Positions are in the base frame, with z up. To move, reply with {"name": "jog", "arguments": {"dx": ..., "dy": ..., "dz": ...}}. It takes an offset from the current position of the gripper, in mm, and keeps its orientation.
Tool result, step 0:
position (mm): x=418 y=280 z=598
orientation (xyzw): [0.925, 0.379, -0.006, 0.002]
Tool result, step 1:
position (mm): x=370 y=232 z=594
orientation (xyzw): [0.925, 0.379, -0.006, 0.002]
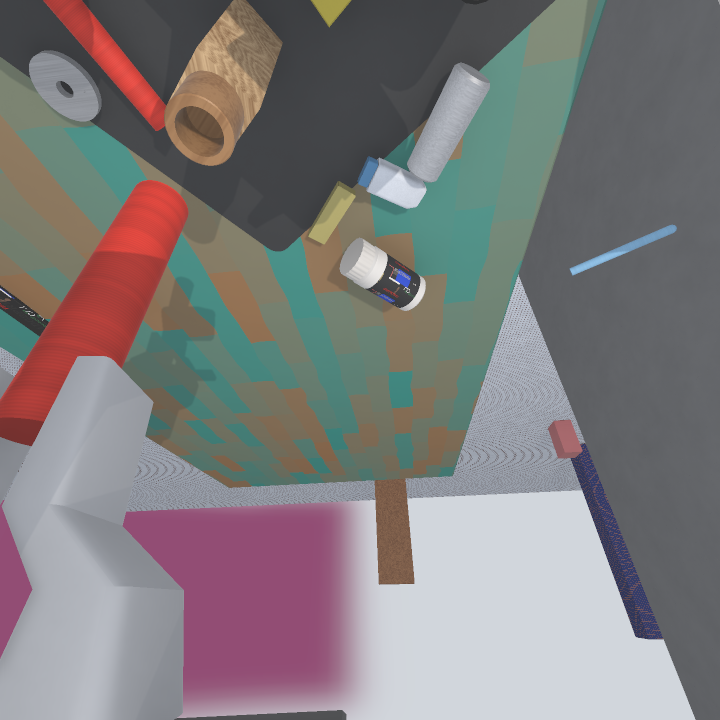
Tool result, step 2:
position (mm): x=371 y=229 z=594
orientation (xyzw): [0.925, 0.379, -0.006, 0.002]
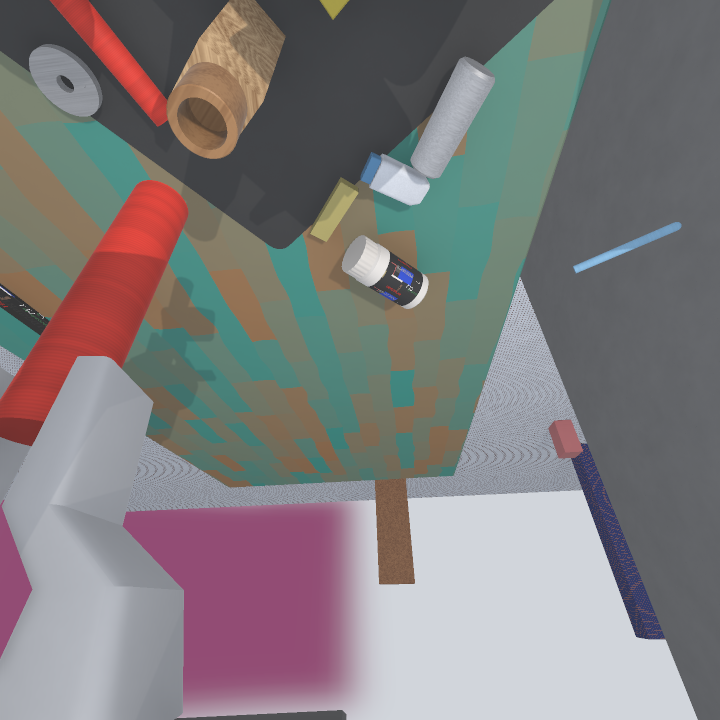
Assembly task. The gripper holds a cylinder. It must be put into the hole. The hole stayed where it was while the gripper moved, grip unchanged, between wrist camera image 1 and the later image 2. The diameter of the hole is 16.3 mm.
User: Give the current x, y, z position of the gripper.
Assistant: x=371 y=229 z=594
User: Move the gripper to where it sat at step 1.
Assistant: {"name": "jog", "arguments": {"dx": -1, "dy": 3, "dz": 0}}
